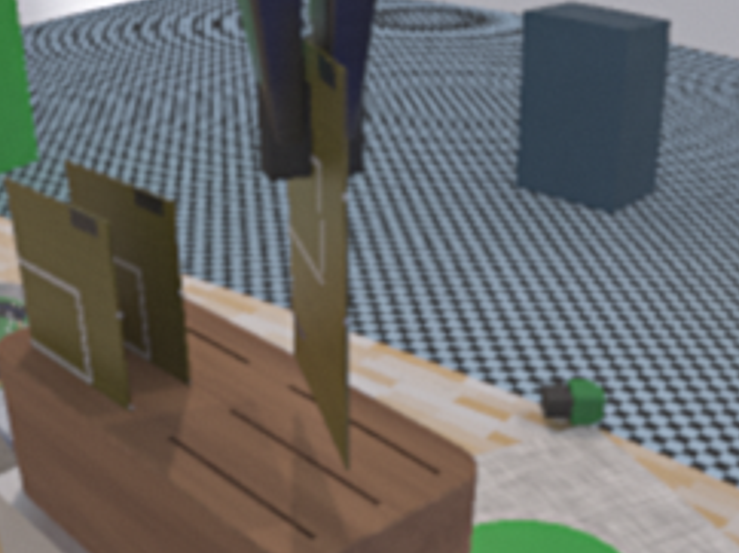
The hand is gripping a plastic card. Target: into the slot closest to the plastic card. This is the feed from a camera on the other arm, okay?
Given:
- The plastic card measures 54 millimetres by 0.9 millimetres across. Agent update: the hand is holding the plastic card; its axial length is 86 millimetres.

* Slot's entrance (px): x=300, y=453
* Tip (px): x=319, y=408
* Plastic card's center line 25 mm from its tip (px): x=317, y=311
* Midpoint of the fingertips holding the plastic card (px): x=312, y=170
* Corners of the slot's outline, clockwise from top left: x=229, y=412, x=234, y=409, x=380, y=501, x=374, y=504
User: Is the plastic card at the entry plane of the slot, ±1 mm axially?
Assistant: No
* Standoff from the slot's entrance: 10 mm
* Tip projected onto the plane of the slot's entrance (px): x=320, y=444
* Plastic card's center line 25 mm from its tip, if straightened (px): x=317, y=311
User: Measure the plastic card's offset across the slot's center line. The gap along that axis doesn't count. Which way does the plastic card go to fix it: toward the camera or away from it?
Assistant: Toward the camera, 4 mm.
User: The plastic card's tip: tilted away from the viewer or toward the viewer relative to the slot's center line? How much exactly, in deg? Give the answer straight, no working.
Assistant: 0°
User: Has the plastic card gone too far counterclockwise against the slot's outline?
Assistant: No
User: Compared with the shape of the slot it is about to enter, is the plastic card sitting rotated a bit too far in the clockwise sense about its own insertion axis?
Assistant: Yes
